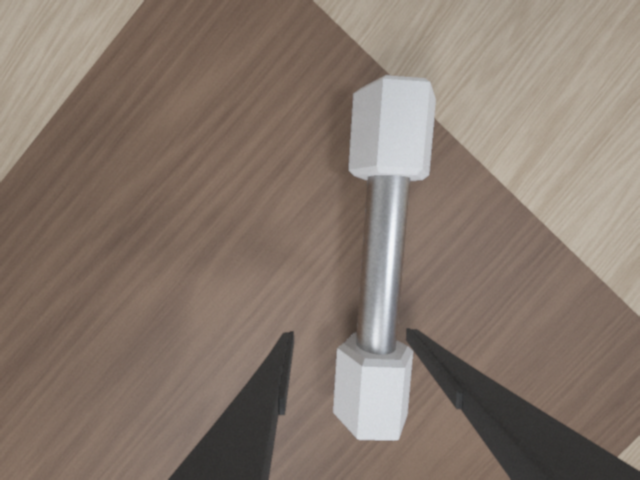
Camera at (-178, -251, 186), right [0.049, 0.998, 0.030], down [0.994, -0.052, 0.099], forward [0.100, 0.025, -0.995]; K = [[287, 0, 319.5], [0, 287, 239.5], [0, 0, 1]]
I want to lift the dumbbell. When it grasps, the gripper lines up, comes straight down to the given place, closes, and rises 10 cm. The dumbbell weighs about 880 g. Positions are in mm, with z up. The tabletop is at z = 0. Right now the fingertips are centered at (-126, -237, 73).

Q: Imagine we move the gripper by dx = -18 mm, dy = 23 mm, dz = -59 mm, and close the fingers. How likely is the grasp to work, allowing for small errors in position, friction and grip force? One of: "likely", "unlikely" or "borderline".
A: likely

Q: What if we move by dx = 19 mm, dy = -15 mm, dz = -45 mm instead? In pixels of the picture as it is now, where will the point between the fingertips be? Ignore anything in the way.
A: (314, 335)

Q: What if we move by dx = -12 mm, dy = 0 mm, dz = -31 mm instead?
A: (341, 286)

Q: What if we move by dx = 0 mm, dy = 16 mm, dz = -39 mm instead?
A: (369, 303)

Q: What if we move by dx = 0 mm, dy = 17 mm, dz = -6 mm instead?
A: (387, 327)

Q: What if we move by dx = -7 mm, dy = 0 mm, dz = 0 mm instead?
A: (349, 320)

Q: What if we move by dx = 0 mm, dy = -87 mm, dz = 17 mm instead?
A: (106, 371)

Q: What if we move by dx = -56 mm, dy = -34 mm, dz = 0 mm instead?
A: (258, 201)
